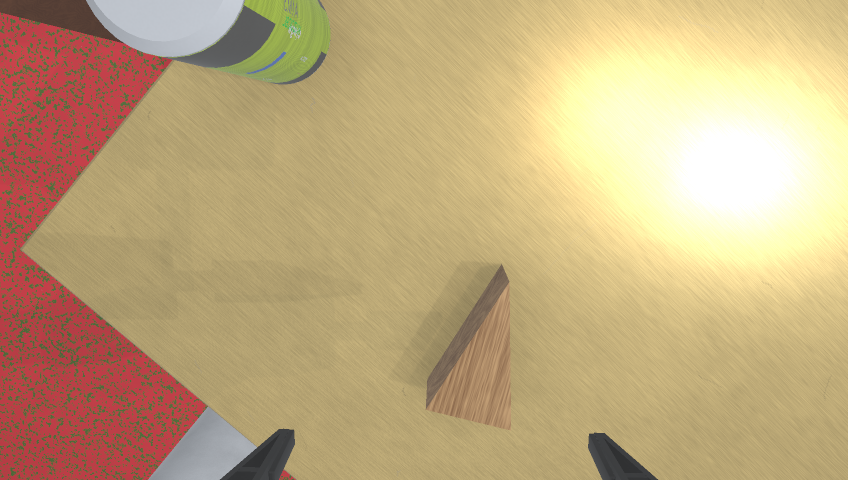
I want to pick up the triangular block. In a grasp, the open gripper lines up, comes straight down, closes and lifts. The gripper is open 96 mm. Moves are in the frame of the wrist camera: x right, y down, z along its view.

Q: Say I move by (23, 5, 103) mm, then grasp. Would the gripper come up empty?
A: Yes

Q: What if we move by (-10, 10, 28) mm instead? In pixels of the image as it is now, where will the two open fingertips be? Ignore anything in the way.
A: (284, 436) and (537, 439)

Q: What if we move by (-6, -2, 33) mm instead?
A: (299, 401) and (546, 404)

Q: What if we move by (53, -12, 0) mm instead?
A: (455, 401) and (751, 404)

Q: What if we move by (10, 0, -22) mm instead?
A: (312, 463) and (647, 468)

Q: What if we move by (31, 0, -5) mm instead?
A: (389, 441) and (692, 446)

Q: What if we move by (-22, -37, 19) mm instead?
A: (246, 316) and (510, 317)

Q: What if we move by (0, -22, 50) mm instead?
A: (323, 341) and (551, 343)

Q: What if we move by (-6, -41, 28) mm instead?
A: (297, 303) and (550, 304)
